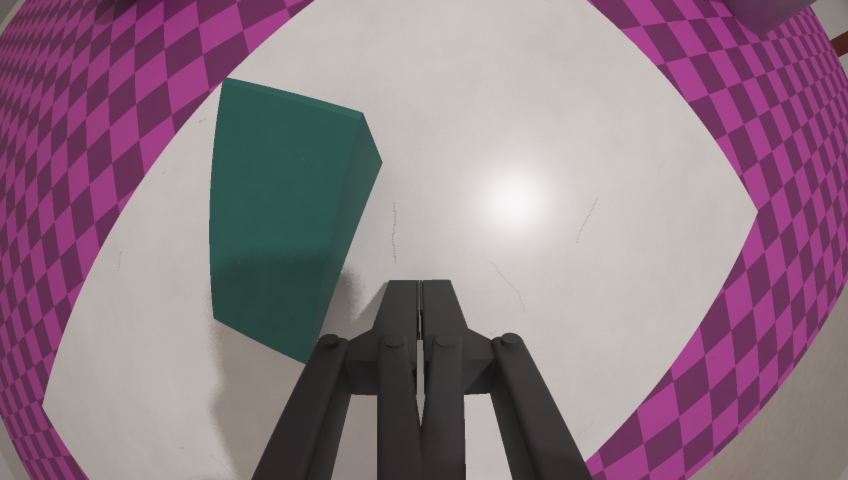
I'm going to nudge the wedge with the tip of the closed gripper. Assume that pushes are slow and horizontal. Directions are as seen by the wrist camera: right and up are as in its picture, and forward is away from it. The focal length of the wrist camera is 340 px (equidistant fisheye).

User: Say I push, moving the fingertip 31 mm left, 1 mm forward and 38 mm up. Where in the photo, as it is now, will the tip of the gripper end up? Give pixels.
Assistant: (332, 185)

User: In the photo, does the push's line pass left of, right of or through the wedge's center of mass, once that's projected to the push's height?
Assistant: Right of it

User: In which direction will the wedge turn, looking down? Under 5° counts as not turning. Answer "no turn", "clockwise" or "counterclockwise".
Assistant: counterclockwise

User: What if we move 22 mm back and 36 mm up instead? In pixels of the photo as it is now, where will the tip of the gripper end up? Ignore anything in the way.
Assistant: (418, 177)
